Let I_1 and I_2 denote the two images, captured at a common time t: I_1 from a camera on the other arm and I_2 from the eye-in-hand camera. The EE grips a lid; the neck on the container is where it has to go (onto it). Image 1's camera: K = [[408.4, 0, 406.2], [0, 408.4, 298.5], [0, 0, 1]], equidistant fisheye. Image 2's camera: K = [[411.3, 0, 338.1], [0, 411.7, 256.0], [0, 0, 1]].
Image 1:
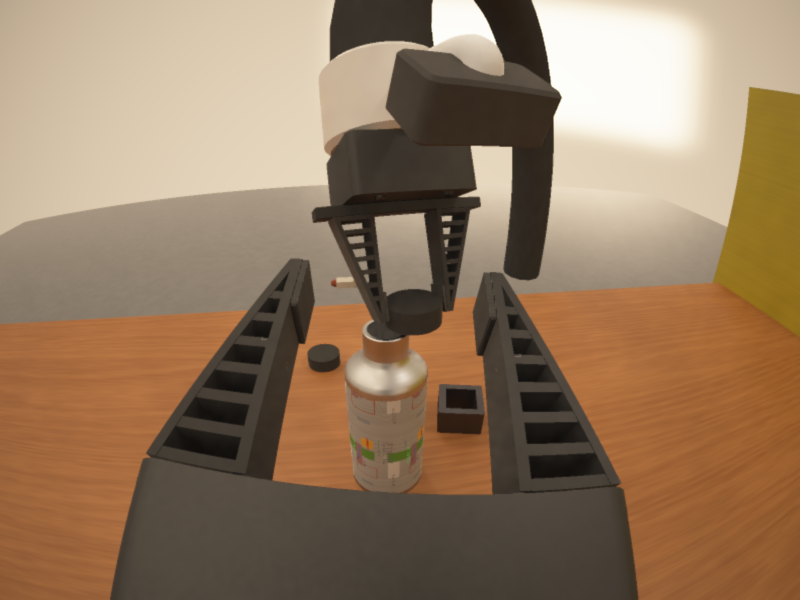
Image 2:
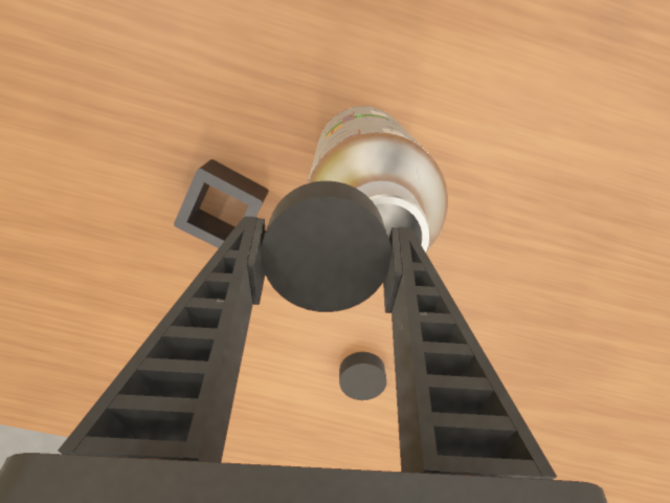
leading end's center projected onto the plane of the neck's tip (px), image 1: (413, 324)
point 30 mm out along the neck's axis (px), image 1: (385, 274)
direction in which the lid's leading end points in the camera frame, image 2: [-0.03, -0.46, 0.89]
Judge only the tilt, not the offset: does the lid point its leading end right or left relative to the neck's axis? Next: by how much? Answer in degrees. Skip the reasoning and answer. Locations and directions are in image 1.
2° right
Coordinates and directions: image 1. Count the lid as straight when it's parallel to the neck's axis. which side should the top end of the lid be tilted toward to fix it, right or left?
right
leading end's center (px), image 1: (413, 321)
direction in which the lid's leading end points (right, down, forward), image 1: [0.02, 0.90, 0.43]
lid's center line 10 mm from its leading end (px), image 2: (326, 255)
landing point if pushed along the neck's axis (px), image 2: (326, 234)
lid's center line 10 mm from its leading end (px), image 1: (413, 304)
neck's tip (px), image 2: (384, 240)
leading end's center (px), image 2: (326, 237)
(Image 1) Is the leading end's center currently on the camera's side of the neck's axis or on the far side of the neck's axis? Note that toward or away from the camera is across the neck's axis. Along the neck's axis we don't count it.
far side
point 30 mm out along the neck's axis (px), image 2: (399, 300)
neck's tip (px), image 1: (385, 328)
